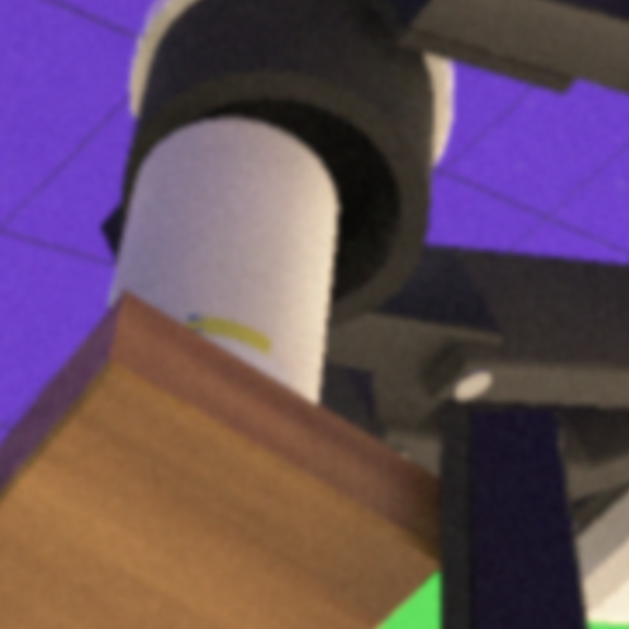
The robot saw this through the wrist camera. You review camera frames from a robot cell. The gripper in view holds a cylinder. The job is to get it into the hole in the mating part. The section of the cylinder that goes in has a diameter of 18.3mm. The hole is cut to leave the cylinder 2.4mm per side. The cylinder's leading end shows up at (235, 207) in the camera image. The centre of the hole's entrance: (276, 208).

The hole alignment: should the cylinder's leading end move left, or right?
Right
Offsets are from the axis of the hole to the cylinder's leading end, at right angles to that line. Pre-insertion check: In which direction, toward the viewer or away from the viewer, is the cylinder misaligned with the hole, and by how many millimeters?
Toward the viewer, 0.8 mm
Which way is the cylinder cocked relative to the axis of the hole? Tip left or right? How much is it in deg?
0°
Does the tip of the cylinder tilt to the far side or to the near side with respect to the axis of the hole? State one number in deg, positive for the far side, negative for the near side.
0
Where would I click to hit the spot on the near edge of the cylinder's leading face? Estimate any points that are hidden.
(248, 121)
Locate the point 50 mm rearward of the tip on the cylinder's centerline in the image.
(174, 574)
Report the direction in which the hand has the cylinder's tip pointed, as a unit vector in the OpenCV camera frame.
[0.03, -0.63, 0.78]
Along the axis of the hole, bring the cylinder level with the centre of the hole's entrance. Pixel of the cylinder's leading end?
(237, 194)
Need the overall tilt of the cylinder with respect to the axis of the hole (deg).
0°
